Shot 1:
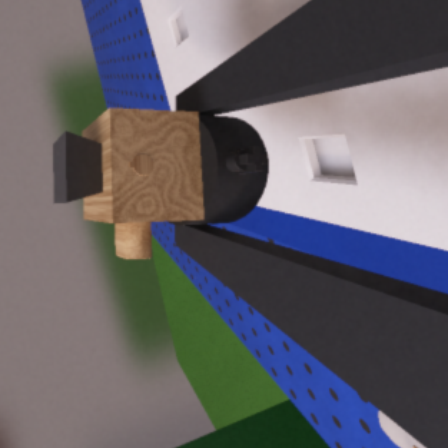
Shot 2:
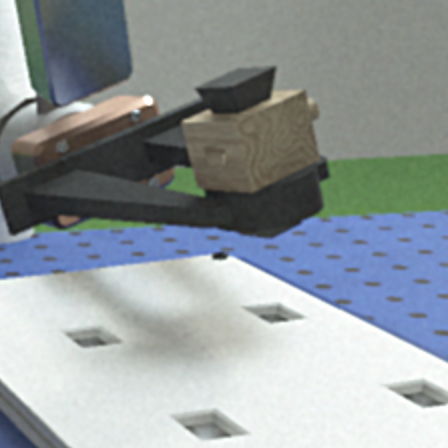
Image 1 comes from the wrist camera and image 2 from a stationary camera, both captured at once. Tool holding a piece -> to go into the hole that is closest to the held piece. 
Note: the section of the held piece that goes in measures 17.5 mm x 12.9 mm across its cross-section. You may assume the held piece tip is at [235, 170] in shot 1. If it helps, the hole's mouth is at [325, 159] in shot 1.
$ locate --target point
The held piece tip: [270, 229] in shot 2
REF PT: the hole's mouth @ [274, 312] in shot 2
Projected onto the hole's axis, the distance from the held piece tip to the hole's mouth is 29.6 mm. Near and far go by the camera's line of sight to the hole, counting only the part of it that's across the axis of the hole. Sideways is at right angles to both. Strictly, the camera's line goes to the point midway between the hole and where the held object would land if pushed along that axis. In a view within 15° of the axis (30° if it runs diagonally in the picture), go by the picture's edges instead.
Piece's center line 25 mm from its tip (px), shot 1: [156, 170]
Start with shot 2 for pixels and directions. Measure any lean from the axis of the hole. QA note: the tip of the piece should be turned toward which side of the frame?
Left
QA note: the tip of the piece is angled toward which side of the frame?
Right
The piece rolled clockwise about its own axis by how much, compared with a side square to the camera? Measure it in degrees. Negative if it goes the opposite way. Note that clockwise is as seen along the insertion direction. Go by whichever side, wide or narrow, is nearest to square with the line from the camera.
-34
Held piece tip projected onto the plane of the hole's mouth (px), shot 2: [260, 314]
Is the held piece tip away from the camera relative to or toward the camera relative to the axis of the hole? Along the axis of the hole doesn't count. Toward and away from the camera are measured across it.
Toward
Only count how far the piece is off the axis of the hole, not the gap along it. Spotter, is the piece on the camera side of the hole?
Yes
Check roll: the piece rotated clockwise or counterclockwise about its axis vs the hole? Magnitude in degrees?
6° counterclockwise
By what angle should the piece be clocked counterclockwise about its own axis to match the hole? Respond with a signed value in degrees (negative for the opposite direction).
-6
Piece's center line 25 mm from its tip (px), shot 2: [253, 158]
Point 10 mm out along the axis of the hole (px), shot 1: [297, 168]
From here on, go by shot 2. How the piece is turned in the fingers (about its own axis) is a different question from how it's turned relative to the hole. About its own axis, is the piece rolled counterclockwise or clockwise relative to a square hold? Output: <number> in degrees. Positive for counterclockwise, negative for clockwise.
6
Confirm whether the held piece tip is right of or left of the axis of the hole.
Left
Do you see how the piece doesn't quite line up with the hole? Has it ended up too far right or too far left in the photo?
It's ended up too far left.
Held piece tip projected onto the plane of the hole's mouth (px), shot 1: [321, 142]
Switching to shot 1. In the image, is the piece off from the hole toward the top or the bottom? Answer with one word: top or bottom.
top
